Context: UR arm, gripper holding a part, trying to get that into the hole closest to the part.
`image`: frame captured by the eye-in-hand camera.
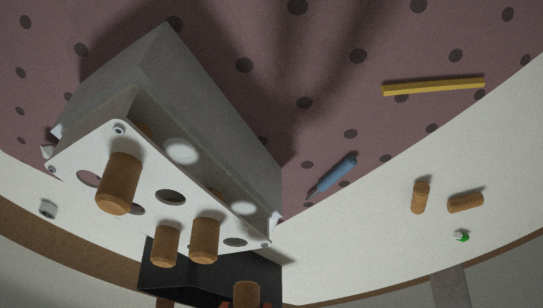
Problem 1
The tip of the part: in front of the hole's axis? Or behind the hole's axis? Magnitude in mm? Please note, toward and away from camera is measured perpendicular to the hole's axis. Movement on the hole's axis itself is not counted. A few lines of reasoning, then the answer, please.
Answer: Tip at (246, 283), hole at (235, 242)
Gap along the axis ≈ 29.5 mm
Pushed straight in, it lands at (247, 243)
Its miss has a component of 0.7 px away from the viewer
Scale that way ≈ 0.52 px/mm
Offset = 0.7 / 0.52 = 1.3 mm
=> 1.3 mm behind

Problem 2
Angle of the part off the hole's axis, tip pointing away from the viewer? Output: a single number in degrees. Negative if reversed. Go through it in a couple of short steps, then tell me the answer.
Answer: If it were straight, the part would be seen about 76° from end-on
It's seen about 73° from end-on
Its rear end leans 76 - 73 = 3° toward the viewer, so its tip points away from the viewer
=> 3

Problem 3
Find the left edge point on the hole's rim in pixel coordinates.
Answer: (222, 241)

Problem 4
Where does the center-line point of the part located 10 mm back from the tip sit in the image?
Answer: (246, 297)

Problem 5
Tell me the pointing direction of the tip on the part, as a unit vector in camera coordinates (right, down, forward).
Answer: [-0.02, -0.73, 0.68]
